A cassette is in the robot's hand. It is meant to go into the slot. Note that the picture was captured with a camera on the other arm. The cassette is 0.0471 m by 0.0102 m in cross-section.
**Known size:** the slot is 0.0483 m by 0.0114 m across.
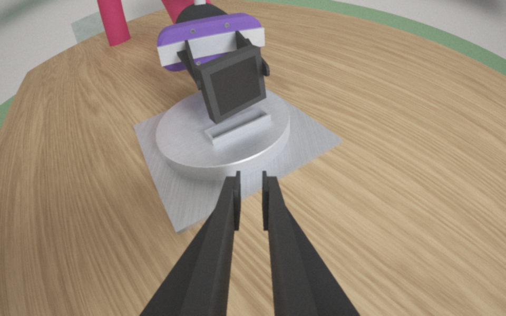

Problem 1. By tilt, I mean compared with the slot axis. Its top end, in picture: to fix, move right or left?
right
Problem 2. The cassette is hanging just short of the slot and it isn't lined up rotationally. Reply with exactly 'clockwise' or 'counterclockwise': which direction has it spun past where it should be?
counterclockwise
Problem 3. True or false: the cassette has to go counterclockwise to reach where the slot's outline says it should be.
False.
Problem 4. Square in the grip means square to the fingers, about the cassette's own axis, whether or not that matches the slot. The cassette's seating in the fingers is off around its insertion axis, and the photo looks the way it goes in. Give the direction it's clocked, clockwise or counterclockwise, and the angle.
counterclockwise, 18°
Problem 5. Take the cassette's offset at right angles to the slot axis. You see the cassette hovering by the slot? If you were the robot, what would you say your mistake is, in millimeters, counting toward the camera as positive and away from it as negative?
-5.3 mm
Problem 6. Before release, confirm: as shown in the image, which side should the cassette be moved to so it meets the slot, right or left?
Left
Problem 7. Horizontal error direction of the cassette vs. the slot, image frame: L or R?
R
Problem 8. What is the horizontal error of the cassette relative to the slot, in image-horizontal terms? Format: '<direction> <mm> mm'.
right 2.4 mm
